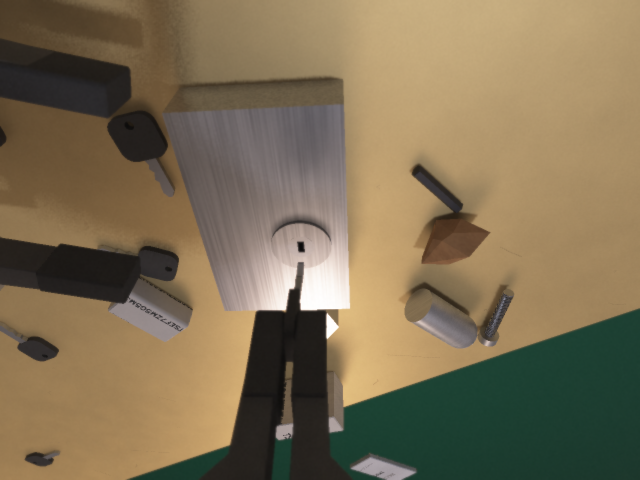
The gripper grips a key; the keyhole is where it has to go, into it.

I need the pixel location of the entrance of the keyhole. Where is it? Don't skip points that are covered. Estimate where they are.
(301, 247)

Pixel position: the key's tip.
(301, 263)

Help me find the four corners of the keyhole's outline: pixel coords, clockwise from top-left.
(297, 241), (303, 241), (305, 252), (298, 252)

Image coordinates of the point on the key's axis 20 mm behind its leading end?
(296, 300)

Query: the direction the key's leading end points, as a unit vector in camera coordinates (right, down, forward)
[0.06, -0.62, 0.78]

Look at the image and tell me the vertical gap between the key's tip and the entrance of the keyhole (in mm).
20.1

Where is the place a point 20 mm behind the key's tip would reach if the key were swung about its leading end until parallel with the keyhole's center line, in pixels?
(297, 302)

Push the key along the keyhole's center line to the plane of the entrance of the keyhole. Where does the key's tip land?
(304, 231)

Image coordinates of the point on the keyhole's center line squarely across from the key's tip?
(298, 279)

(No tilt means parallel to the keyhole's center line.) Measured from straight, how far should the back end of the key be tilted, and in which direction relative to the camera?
2°, away from the camera

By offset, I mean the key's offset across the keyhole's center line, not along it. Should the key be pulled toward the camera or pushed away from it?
pushed

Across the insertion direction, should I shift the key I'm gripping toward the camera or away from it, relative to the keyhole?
I should shift it away from the camera.

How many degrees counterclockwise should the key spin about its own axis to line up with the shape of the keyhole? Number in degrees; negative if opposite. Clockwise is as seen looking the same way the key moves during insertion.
3

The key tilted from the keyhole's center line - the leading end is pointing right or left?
right

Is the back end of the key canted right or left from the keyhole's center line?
left
